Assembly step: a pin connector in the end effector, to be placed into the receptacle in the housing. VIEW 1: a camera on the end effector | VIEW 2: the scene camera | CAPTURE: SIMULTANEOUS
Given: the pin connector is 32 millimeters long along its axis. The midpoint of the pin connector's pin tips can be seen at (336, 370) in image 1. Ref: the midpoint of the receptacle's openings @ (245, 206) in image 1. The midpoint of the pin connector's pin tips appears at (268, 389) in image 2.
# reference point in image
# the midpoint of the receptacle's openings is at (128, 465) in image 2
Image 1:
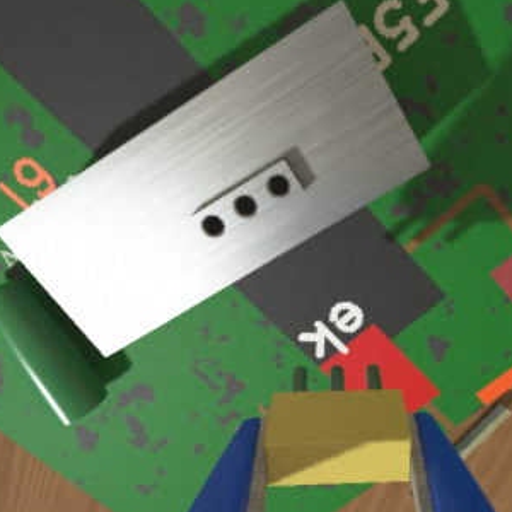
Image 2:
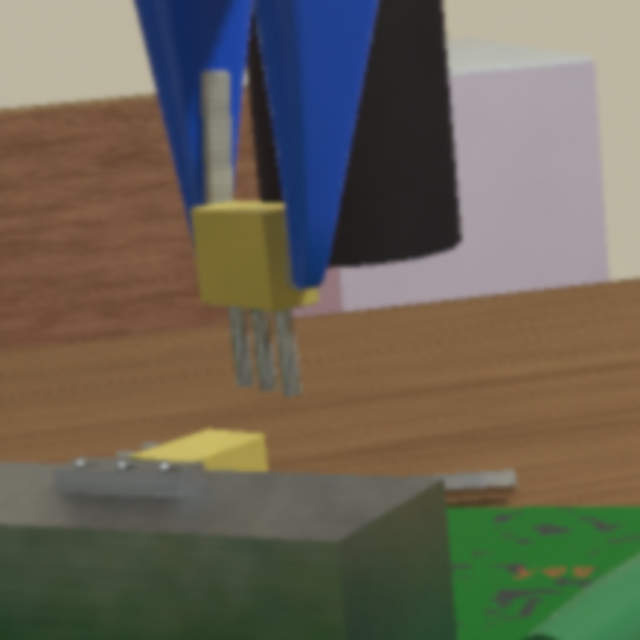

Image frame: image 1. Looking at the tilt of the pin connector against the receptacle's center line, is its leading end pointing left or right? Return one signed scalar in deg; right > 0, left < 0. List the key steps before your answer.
Leading end at (336, 370)
30 mm back along its center line: (338, 457)
If it were straight, that would be at (334, 457)
The difference has a component of 3.9 px right
At about 5.66 px/mm, that's 3.9 / 5.66 = 0.7 mm
Its rear end leans asin(0.7 / 30) = 1° that way, so its leading end points left
=> -1
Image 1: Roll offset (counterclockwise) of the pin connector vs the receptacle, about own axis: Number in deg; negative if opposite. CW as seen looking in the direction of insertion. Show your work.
Across its leading end, its midline runs from (294, 372) to (379, 369)
Matched to the receptacle, that would run from (301, 390) to (373, 351)
So it's rolled about 30° clockwise
=> -30
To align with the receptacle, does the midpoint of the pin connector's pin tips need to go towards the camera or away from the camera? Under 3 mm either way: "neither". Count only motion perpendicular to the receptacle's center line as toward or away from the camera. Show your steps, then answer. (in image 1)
Image 1: leading end at (336, 370), receptacle at (245, 206)
Image 2: leading end at (268, 389), receptacle at (128, 465)
Let g be the gap along the axis, d the offset away from image 1's camera, and s the offset to the right in image 1
s ≈ 26.1 mm
In image 1 it looks 19.2 mm out along the axis: 0.29 g + 0.89 d - 0.36 s = 19.2
In image 2 it looks 10.2 mm out along the axis: 0.97 g + 0.04 d + 0.22 s = 10.2
Solving: g = 3.3 mm, d = 31.1 mm
=> Towards
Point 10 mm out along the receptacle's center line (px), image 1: (236, 219)
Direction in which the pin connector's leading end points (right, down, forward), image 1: [-0.05, -0.40, 0.91]
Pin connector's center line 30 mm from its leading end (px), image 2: (249, 217)
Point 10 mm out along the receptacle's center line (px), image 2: (120, 403)
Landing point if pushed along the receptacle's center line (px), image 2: (270, 408)
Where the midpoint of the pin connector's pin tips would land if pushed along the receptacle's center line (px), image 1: (336, 363)
